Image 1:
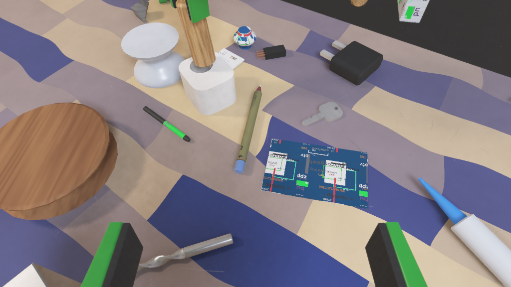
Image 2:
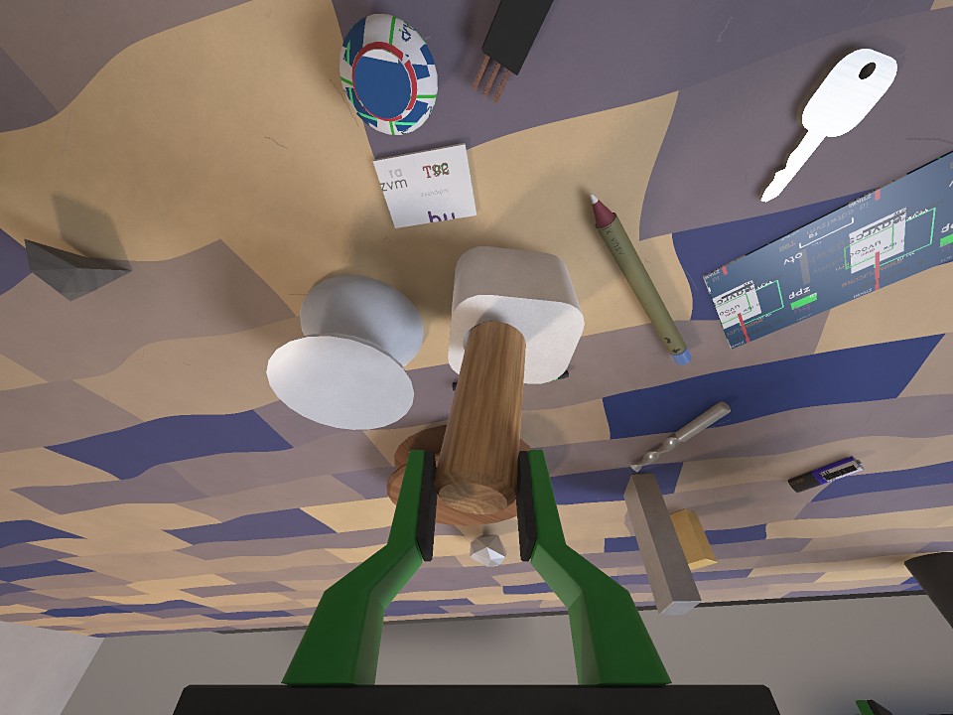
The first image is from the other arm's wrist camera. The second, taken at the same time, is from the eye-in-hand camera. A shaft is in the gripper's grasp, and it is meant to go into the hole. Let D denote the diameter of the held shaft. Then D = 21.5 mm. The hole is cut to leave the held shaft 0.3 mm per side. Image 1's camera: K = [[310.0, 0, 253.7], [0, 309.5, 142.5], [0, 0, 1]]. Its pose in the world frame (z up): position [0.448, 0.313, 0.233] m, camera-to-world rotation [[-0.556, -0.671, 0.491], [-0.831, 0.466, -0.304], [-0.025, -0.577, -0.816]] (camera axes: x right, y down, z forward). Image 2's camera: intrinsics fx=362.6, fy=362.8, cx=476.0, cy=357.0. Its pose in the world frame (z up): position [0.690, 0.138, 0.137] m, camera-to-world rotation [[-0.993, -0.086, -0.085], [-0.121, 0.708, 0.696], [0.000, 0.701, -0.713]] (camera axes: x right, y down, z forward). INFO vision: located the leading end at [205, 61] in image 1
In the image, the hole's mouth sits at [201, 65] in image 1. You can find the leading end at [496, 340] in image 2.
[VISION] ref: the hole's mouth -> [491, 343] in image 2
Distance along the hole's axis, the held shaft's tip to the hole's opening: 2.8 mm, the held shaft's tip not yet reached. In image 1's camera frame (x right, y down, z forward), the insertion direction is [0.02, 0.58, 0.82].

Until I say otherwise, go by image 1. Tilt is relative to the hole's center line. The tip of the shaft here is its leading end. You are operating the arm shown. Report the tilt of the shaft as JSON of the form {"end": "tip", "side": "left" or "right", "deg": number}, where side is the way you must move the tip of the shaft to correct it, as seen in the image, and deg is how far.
{"end": "tip", "side": "left", "deg": 4}

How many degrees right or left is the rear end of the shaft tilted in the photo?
4° left.

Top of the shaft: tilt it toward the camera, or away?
Toward

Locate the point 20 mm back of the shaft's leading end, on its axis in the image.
[200, 43]

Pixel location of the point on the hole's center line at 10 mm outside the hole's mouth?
[199, 56]

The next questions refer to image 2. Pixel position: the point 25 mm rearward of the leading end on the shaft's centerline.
[489, 392]

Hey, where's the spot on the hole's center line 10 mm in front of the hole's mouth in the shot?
[492, 362]

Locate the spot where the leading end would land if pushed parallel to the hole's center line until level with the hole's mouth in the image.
[496, 335]

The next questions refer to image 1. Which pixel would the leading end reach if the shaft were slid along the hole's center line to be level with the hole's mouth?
[205, 64]
